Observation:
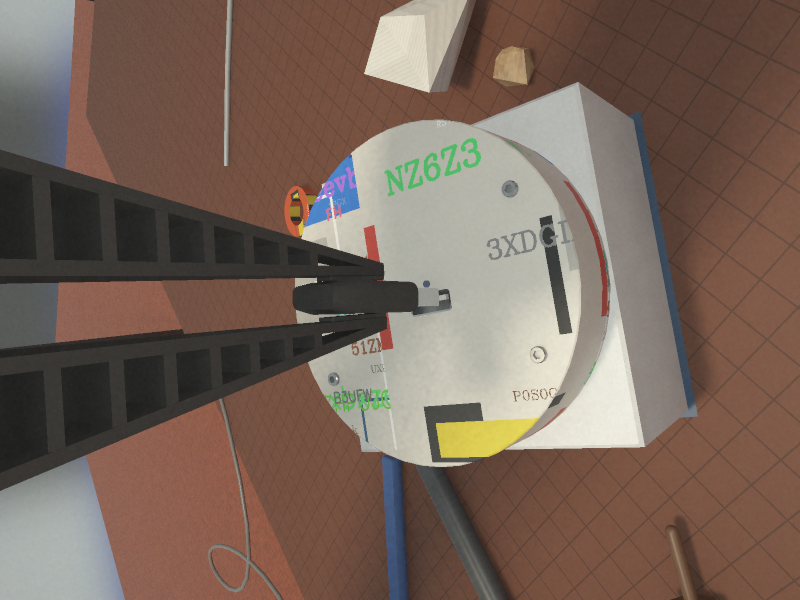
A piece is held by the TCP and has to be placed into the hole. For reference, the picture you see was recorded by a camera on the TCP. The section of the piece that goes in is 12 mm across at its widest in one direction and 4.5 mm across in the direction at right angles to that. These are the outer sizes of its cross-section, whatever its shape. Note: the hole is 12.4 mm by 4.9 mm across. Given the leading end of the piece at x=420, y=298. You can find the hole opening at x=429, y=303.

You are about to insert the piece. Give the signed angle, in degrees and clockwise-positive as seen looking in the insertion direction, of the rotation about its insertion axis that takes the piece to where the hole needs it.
-7°

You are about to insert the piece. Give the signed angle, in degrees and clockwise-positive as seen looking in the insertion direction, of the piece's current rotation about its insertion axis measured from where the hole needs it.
+7°

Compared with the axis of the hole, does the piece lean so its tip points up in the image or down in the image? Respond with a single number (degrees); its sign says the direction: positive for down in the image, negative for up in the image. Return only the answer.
2

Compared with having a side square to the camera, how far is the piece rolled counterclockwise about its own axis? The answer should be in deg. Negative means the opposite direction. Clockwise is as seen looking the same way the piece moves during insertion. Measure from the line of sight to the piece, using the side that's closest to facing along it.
3

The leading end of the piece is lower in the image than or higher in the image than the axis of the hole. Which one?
higher

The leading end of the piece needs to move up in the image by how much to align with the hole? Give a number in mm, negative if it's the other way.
-2

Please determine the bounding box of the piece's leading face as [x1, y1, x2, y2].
[401, 288, 439, 307]

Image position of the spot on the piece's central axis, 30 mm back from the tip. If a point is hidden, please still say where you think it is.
x=341, y=297

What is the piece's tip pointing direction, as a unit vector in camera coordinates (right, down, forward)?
[0.61, 0.00, 0.79]

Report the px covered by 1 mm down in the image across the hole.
3.7

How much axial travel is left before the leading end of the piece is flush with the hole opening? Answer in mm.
5 mm

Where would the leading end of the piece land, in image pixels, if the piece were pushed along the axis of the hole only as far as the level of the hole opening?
x=430, y=297
